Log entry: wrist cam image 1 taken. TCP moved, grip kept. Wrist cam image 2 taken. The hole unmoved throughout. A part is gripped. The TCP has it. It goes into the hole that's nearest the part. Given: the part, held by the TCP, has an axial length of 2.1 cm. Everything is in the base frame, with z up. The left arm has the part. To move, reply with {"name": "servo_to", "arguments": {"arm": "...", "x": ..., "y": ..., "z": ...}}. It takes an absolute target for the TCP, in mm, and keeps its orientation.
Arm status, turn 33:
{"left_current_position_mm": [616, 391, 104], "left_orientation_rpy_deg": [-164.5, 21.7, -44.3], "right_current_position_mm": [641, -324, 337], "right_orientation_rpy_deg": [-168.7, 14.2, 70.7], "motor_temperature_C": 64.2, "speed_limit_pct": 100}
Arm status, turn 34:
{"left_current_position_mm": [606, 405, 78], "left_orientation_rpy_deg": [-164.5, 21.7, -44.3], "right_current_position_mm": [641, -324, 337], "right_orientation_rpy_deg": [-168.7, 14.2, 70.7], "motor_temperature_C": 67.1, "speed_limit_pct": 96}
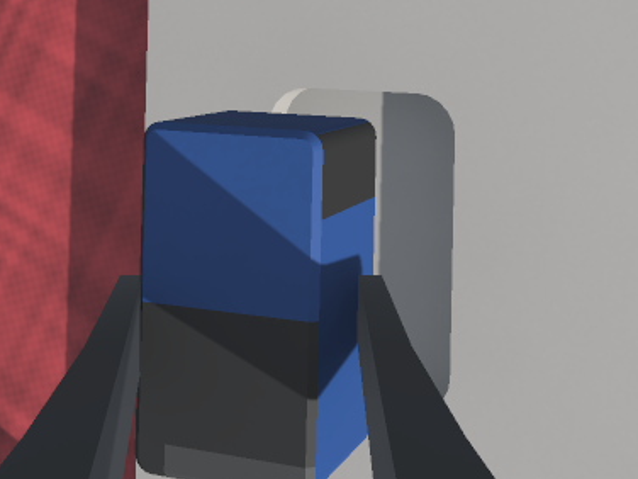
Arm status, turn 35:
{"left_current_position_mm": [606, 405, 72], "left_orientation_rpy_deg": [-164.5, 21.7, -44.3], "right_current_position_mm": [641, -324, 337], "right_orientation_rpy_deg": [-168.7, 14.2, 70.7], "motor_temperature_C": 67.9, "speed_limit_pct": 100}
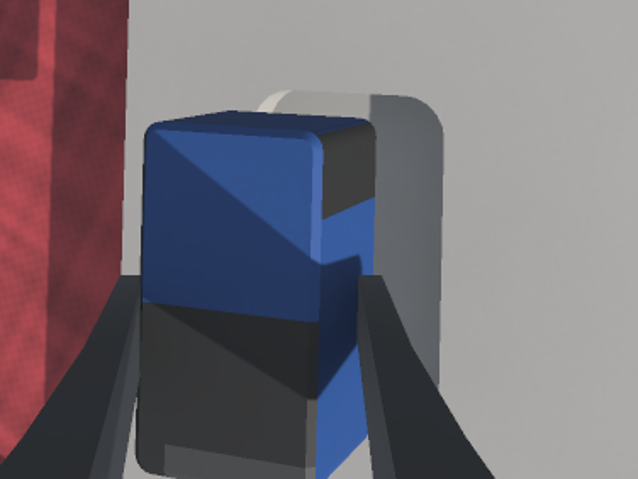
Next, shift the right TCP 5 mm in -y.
{"name": "servo_to", "arguments": {"arm": "right", "x": 641, "y": -329, "z": 337}}
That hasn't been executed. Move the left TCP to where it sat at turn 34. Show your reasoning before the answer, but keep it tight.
Now at [606, 405, 72]
Move by [0, 0, 6]
x: 606 + 0 = 606
y: 405 + 0 = 405
z: 72 + 6 = 78
Final answer: {"name": "servo_to", "arguments": {"arm": "left", "x": 606, "y": 405, "z": 78}}
